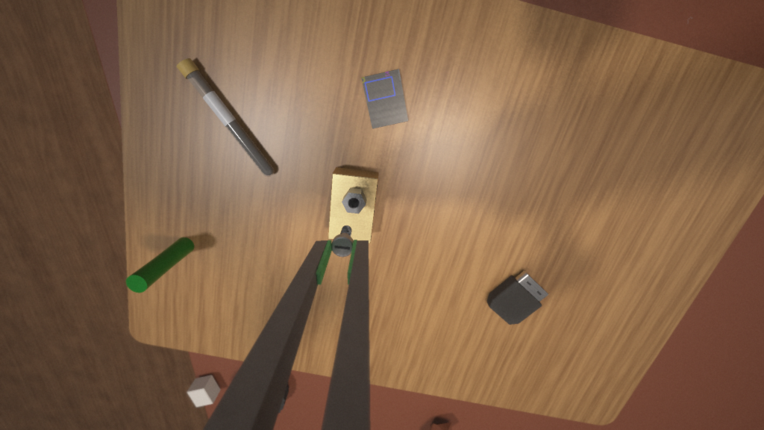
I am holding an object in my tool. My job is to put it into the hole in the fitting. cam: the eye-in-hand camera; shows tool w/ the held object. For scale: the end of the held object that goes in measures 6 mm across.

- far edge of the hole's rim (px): (352, 208)
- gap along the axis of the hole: 23.5 mm
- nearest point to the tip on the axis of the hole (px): (350, 216)
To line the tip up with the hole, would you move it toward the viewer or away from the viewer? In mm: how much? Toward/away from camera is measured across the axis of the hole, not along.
8.4 mm toward
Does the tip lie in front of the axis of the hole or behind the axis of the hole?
behind
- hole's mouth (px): (353, 203)
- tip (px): (346, 229)
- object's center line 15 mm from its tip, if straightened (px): (343, 240)
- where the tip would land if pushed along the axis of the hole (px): (350, 215)
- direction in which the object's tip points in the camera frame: [0.00, -0.35, 0.94]
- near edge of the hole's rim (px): (355, 198)
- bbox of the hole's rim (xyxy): [348, 198, 359, 208]
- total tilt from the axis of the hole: 0 deg
